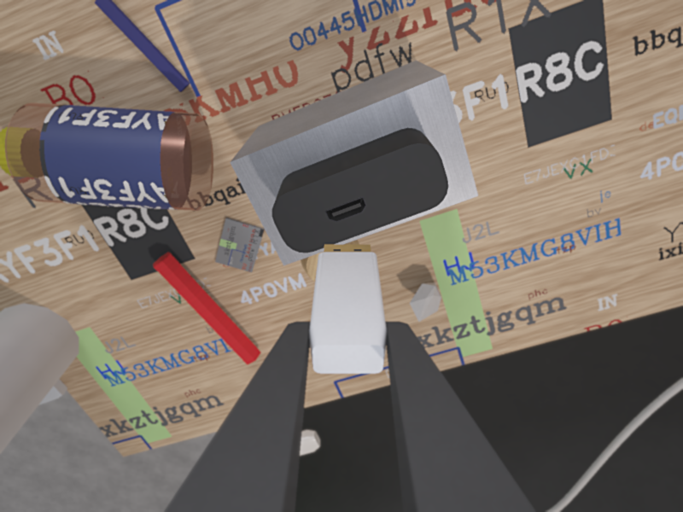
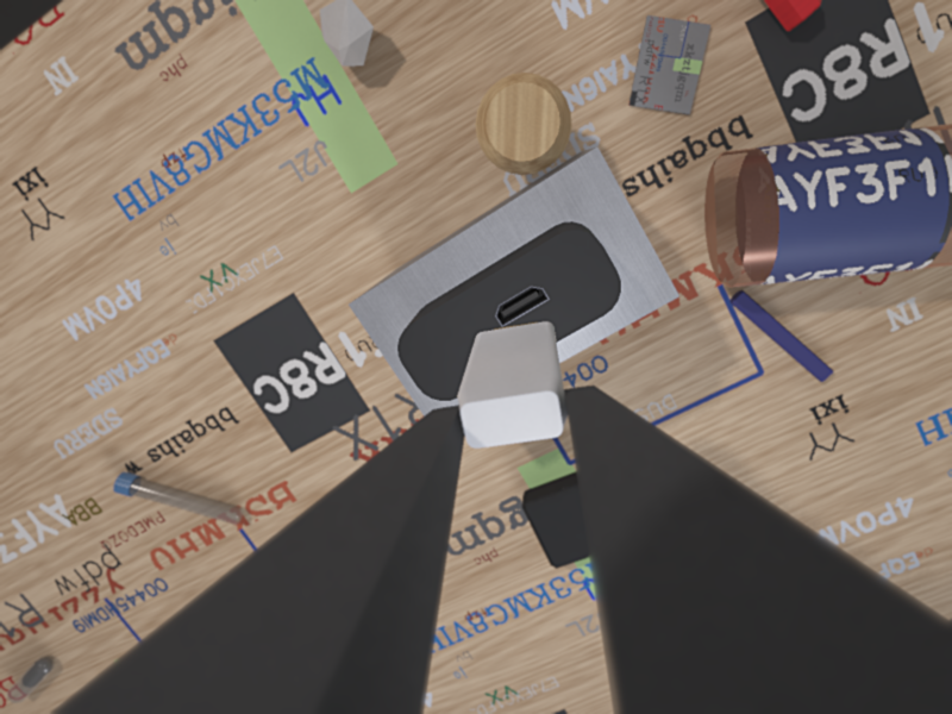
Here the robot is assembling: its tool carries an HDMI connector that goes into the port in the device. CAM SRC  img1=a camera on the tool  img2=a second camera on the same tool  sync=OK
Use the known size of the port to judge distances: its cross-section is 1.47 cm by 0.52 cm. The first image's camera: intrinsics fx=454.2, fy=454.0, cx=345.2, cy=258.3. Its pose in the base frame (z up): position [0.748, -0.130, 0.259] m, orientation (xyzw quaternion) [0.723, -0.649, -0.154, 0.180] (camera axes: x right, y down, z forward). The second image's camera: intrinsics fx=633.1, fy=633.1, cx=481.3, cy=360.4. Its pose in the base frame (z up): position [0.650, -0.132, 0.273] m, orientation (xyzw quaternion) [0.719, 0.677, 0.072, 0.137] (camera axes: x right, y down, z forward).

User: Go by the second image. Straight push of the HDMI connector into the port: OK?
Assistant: Not yet. Turn the HDMI connector 21.4° anticlockwise, as seen from its back end. Then guide it straight in.
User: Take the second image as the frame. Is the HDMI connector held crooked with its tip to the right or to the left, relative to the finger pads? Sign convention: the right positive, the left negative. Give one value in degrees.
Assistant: 0.0
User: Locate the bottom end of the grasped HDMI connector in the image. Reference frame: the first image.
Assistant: (347, 250)
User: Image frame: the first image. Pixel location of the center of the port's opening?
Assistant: (346, 210)
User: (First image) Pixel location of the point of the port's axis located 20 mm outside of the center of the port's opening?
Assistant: (347, 232)
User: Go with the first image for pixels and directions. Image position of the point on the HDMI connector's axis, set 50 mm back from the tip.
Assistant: (348, 356)
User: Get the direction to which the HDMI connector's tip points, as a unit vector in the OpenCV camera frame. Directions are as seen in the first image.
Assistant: [0.00, -0.46, 0.89]
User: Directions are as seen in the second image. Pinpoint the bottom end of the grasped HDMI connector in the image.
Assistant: (517, 334)
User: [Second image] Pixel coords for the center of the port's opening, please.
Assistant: (520, 304)
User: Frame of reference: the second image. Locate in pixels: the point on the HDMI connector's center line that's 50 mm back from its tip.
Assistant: (511, 418)
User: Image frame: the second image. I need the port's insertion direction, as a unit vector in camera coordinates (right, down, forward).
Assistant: [0.08, -0.29, 0.95]
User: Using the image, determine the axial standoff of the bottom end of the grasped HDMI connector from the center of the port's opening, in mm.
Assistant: 33.2 mm
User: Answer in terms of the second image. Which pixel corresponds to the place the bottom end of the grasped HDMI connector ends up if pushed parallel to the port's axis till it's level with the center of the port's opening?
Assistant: (520, 304)
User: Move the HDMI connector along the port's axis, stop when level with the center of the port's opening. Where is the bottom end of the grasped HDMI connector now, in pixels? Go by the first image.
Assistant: (346, 210)
